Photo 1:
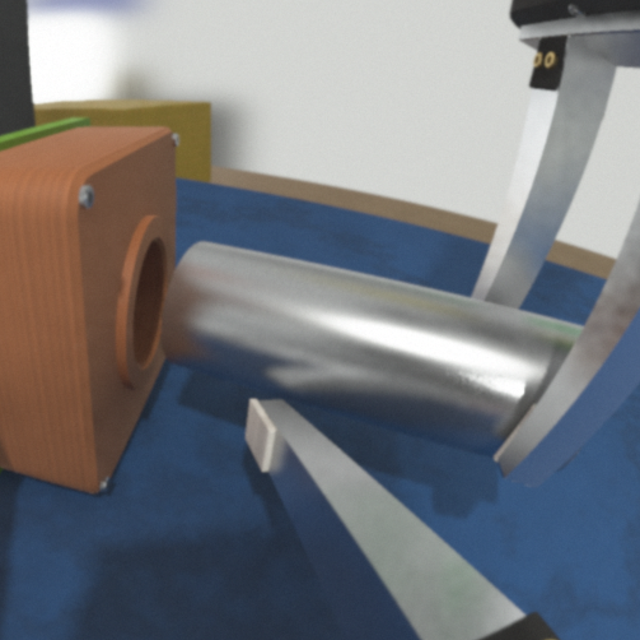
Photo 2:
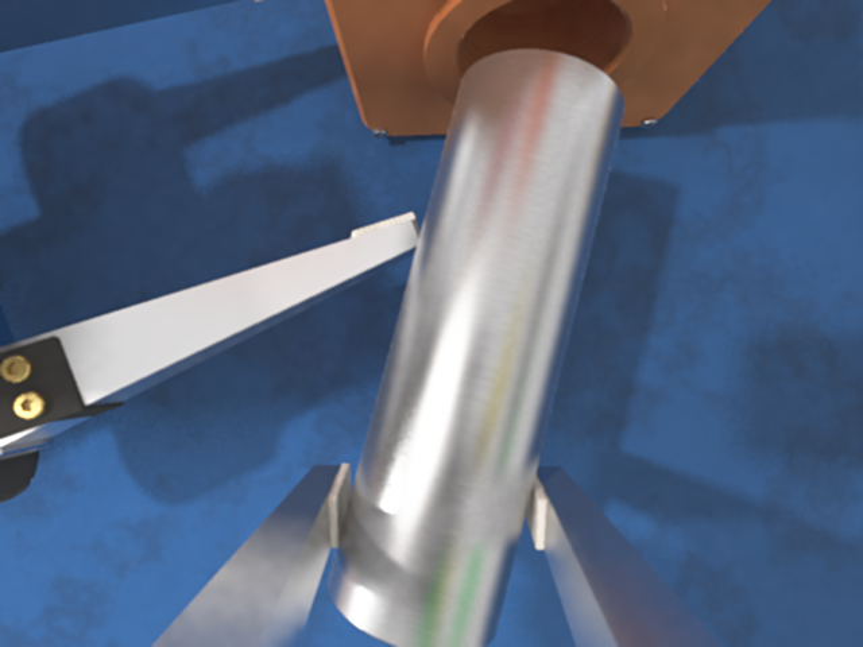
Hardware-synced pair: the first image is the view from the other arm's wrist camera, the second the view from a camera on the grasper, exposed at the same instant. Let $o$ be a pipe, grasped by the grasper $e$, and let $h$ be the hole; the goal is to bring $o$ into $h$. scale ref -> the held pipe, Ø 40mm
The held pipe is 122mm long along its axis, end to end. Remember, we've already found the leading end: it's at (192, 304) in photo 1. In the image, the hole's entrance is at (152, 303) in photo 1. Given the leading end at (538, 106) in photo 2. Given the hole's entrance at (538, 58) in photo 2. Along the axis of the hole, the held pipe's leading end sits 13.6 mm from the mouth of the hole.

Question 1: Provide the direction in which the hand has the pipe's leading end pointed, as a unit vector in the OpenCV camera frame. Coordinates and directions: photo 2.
[0.25, -0.97, 0.05]
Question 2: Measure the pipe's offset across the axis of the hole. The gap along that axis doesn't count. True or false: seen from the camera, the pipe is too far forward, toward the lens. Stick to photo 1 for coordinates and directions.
True
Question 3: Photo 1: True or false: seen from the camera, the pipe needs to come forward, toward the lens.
False
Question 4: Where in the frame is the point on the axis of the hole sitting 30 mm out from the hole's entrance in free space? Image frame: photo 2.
(543, 175)
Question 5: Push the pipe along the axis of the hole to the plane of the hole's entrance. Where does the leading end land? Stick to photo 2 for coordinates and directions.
(536, 53)
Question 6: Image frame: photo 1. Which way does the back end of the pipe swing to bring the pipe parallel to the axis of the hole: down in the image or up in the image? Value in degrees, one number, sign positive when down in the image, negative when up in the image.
-7
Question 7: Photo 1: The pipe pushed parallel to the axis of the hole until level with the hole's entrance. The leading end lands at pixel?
(151, 299)
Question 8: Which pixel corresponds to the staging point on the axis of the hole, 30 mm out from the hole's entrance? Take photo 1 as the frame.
(243, 314)
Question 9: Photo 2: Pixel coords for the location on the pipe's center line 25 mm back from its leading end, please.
(513, 203)
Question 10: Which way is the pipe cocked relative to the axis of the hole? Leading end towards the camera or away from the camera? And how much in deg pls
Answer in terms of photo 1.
15° away
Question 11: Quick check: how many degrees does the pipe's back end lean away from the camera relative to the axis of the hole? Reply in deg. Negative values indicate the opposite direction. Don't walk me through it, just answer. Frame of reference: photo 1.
-15
